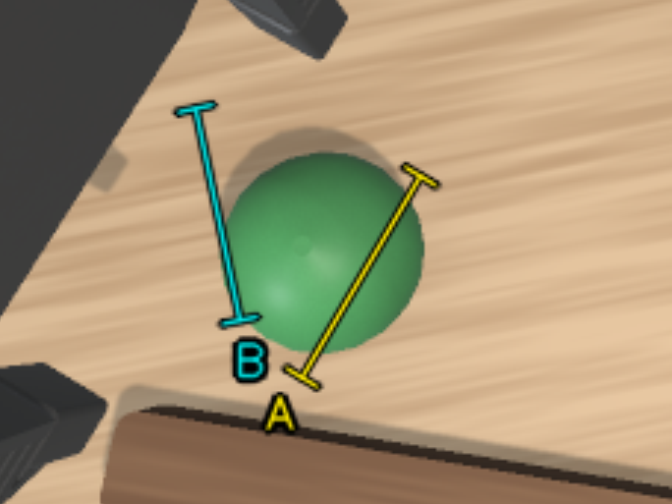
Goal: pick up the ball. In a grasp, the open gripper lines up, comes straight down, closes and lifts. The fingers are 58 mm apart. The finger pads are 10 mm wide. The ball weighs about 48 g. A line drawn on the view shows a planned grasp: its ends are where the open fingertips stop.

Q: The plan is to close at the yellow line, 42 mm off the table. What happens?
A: It slips out of the fingers as they lift.
